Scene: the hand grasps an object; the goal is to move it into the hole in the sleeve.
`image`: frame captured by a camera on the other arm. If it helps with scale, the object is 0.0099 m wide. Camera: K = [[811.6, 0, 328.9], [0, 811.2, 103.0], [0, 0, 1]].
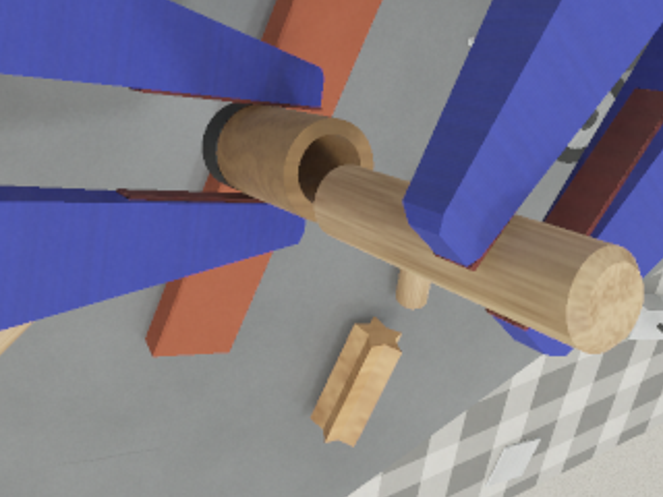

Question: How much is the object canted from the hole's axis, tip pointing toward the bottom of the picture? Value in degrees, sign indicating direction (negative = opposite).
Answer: -1
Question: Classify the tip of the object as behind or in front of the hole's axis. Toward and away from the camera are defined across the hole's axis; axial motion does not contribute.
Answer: In front
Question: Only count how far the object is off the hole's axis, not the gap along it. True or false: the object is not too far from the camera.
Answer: True
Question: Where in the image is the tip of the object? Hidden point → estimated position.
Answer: x=341, y=199
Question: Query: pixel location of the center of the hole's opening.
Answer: x=330, y=170
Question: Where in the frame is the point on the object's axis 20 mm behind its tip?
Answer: x=438, y=236
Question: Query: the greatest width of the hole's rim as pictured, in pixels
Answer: 74
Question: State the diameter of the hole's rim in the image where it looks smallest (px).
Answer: 61
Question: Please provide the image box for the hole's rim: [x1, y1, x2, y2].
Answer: [297, 134, 360, 207]
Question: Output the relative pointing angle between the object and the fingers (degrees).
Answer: 90
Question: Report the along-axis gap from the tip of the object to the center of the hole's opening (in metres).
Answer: 0.0102
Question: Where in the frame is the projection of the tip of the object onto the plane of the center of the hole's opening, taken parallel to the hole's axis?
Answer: x=302, y=186
